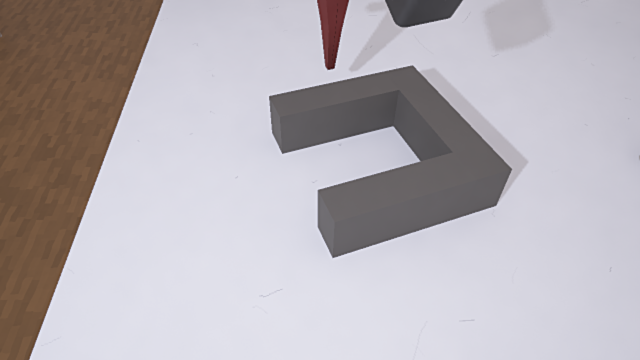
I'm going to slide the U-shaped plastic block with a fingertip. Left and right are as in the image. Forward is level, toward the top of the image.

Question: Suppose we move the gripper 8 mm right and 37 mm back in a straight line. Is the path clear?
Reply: No
